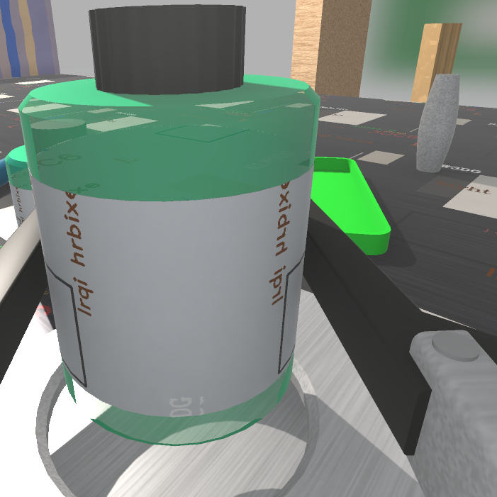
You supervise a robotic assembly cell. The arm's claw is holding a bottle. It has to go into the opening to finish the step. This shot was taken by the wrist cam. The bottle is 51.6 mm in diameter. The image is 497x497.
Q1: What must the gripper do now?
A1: It's lined up and straight, so guide it straight in.
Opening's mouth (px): (177, 392)
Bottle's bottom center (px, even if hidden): (178, 355)
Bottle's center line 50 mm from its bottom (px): (171, 144)
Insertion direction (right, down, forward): [0.03, 0.91, 0.41]
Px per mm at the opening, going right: 4.2
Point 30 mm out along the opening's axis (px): (173, 284)
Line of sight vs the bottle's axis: 49°
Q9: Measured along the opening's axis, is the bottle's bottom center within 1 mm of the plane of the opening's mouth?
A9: No
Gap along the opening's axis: 9.7 mm
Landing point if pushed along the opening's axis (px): (179, 387)
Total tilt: 0°
